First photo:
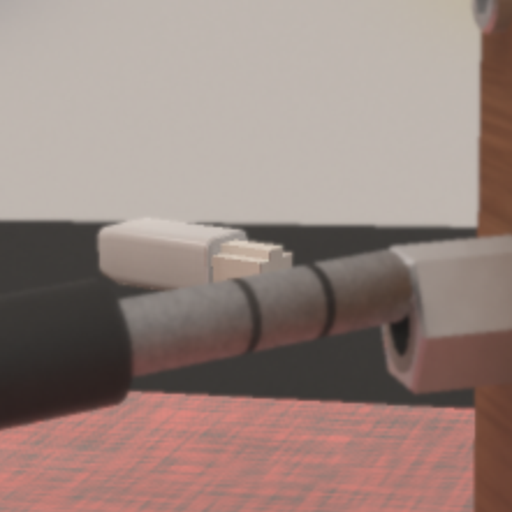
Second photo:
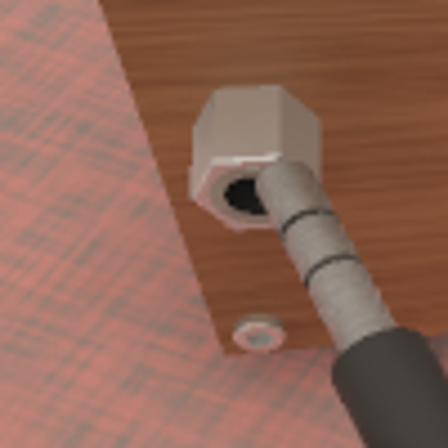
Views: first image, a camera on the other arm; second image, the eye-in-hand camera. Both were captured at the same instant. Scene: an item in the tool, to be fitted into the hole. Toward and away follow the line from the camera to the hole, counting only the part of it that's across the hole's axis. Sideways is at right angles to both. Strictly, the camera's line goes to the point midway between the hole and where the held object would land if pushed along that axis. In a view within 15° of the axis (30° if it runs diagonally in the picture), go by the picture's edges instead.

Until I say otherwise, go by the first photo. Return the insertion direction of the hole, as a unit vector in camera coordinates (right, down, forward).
[0.99, -0.12, 0.13]

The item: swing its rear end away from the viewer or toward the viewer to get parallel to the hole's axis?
away

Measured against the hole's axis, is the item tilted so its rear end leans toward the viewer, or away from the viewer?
toward

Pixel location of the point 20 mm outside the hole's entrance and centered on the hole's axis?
[185, 341]

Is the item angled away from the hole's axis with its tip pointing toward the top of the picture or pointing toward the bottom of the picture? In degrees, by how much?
5° up

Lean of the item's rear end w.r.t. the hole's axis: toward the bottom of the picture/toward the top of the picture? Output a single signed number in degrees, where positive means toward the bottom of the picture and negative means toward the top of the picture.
+5

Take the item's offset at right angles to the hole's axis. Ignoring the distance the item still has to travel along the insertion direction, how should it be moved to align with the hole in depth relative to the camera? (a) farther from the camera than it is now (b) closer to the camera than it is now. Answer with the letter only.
a

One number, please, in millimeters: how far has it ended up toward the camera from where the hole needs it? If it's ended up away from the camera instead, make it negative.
+4.3 mm

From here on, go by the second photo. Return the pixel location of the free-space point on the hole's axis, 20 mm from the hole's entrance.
[254, 330]

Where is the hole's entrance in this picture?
[256, 195]

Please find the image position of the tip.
[281, 175]

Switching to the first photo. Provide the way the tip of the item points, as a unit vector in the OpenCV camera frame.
[0.88, -0.23, 0.42]

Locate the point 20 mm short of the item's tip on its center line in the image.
[206, 322]

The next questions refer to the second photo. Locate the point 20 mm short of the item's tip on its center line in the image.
[346, 296]

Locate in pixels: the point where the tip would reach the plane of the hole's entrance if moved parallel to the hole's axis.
[281, 168]

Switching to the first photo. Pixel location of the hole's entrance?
[399, 320]

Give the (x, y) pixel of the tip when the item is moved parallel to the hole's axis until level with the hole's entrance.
[410, 283]

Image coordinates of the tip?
[399, 284]
